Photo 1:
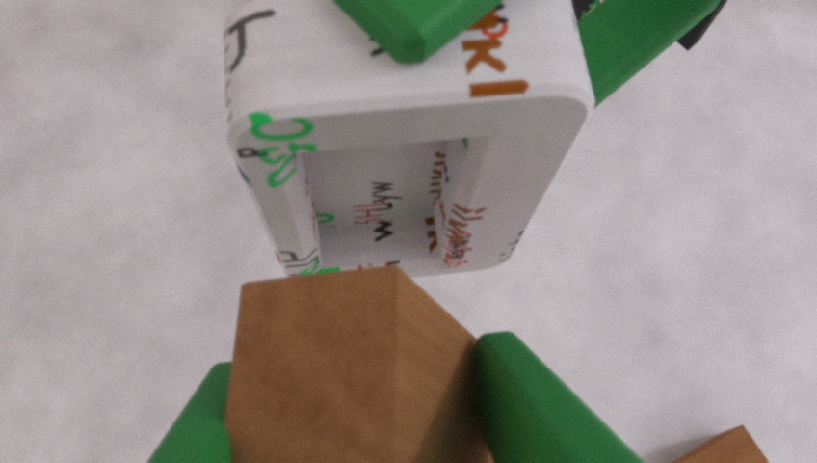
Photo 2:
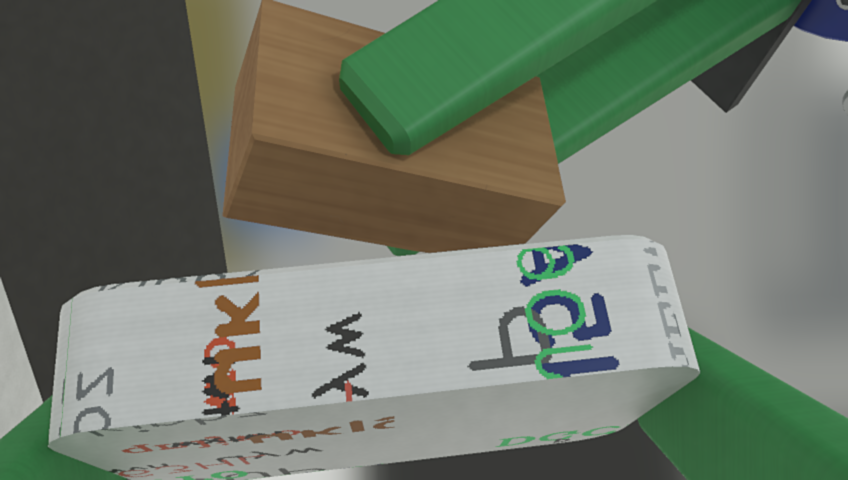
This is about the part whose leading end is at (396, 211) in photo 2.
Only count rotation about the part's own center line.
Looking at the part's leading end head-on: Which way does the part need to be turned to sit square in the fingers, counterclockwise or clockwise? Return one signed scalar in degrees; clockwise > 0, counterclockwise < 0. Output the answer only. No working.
-23
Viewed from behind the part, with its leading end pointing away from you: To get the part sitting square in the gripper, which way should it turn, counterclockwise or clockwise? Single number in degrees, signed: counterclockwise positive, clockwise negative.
-23
